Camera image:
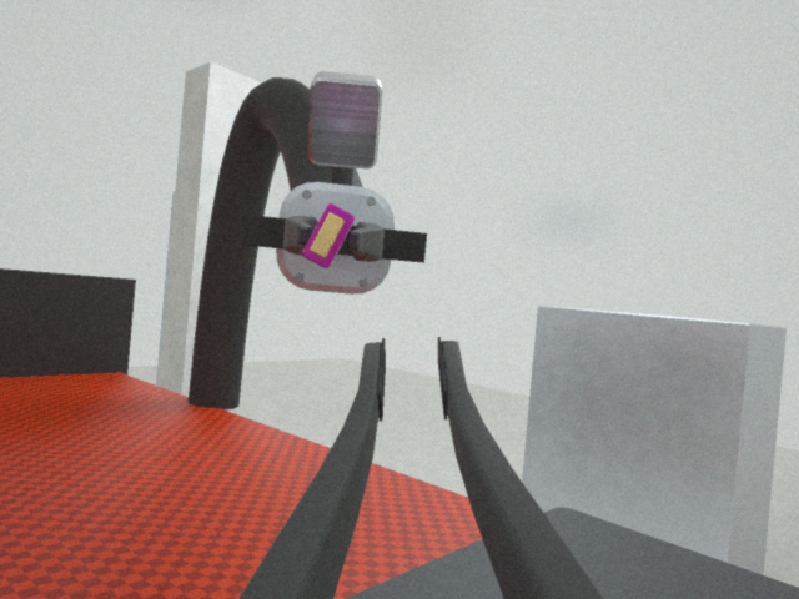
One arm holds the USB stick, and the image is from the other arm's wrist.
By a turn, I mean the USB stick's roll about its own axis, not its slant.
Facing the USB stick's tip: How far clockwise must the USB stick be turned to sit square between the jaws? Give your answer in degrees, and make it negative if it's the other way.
-23
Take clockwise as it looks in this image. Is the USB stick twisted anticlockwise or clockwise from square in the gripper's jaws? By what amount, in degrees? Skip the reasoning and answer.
clockwise, 23 degrees
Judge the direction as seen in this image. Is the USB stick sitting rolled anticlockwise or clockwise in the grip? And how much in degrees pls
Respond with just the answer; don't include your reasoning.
clockwise, 23 degrees
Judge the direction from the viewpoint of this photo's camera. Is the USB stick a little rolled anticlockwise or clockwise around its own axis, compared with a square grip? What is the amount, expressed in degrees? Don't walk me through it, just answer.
clockwise, 23 degrees
